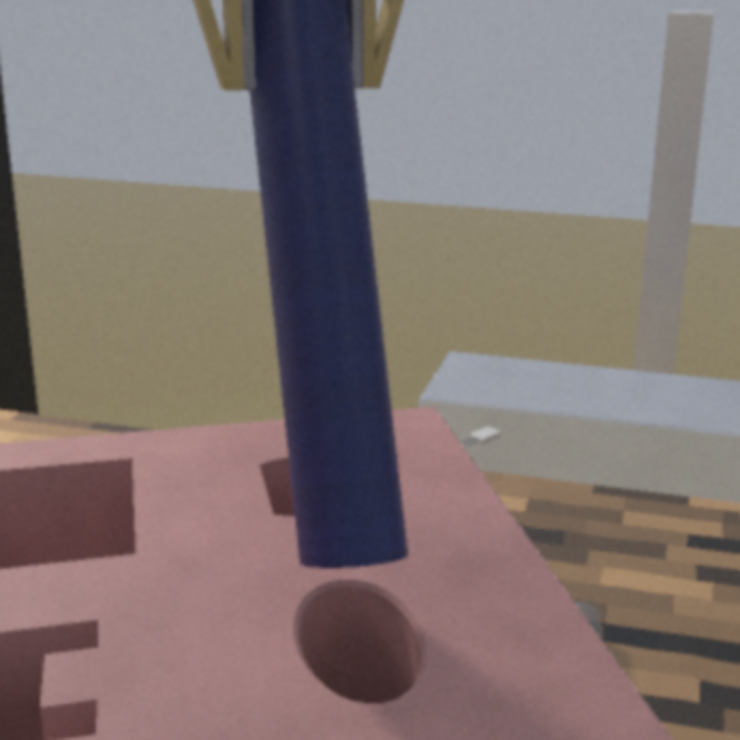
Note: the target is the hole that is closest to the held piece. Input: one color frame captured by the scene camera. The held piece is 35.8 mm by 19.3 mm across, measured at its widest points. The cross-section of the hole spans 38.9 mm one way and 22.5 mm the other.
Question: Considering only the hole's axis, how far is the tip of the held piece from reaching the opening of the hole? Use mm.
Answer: 14 mm
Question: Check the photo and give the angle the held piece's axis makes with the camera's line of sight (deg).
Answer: 85°
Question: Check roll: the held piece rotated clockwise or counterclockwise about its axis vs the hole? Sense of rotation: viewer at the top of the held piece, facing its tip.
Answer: Counterclockwise
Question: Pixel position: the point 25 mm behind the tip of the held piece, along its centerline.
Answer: (338, 428)
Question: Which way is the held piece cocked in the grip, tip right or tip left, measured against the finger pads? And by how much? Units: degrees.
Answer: Left, 1°
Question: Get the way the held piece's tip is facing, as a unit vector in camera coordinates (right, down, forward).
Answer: [0.12, 0.99, -0.08]
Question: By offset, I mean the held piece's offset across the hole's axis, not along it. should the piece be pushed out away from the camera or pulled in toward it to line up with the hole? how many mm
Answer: pulled in toward the camera, 5 mm
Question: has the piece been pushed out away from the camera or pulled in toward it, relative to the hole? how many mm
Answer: pushed out away from the camera, 5 mm
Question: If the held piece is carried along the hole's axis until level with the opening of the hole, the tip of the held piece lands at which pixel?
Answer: (352, 621)
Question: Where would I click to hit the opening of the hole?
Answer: (358, 635)
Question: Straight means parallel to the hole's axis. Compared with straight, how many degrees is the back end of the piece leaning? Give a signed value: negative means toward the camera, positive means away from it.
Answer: +25°
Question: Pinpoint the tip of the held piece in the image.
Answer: (352, 558)
